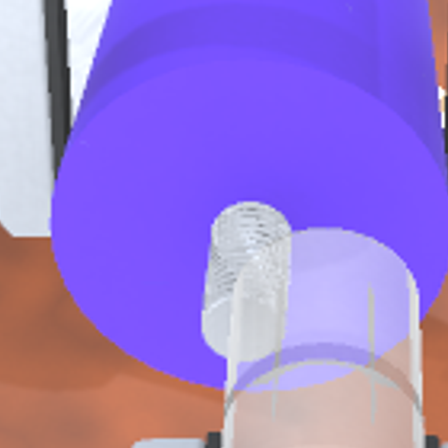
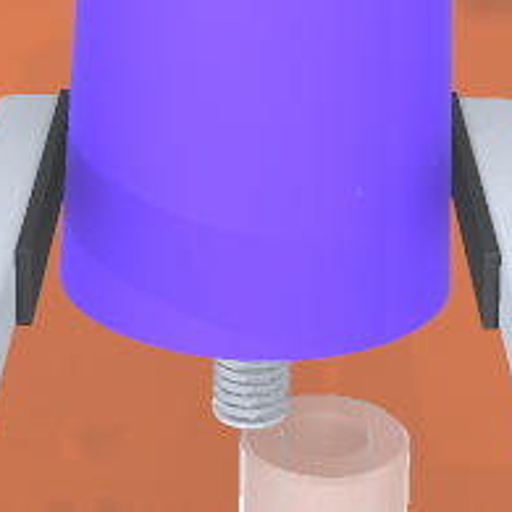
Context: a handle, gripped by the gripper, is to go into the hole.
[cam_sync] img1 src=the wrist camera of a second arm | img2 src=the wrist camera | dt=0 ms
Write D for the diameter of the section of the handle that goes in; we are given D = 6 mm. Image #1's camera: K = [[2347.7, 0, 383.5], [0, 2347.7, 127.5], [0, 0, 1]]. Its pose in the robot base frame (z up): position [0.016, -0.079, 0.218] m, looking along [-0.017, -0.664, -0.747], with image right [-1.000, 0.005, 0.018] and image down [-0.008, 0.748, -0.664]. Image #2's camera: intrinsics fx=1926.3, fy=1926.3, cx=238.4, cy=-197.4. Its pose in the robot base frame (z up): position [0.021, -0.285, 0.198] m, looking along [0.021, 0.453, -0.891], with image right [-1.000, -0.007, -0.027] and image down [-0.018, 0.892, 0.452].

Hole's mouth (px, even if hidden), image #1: (325,300)
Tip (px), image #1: (243,329)
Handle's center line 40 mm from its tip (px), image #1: (269,39)
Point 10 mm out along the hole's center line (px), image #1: (327,216)
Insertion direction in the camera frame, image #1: [0.01, 0.55, -0.84]
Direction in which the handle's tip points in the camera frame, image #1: [0.00, 0.53, -0.85]
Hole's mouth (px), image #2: (325,434)
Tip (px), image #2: (250,411)
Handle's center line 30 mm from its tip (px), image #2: (262,37)
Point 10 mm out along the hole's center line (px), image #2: (328,311)
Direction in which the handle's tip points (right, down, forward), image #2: [-0.03, 0.98, 0.19]
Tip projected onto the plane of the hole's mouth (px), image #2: (250,414)
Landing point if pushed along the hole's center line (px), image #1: (242,331)
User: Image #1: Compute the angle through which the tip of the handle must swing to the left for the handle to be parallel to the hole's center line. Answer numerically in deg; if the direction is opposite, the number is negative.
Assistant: -0.9
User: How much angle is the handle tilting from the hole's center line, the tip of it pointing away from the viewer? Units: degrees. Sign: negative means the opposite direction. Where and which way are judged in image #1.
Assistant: -0.9
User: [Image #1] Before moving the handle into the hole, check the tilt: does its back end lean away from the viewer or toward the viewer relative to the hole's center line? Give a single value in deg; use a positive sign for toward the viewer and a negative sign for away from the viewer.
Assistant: -0.9
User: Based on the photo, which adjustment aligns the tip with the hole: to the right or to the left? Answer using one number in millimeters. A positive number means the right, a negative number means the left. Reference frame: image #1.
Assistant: 5.6
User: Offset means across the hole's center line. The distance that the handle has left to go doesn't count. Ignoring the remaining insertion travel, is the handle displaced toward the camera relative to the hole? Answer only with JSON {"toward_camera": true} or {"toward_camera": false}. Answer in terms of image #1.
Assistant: {"toward_camera": false}
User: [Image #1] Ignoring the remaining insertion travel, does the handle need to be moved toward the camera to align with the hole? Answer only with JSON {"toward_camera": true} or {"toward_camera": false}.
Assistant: {"toward_camera": true}
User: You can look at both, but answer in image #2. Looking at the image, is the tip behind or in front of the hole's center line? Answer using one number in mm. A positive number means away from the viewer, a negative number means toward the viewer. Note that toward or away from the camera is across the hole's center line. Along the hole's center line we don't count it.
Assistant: 2.7
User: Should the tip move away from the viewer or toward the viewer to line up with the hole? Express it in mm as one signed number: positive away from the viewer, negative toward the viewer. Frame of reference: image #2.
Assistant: -2.7
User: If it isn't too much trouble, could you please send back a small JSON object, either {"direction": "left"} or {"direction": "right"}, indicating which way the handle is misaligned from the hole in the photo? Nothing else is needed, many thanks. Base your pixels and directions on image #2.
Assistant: {"direction": "left"}
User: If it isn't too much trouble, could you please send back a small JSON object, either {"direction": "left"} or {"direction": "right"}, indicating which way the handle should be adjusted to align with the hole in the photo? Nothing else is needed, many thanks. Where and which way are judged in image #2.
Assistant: {"direction": "right"}
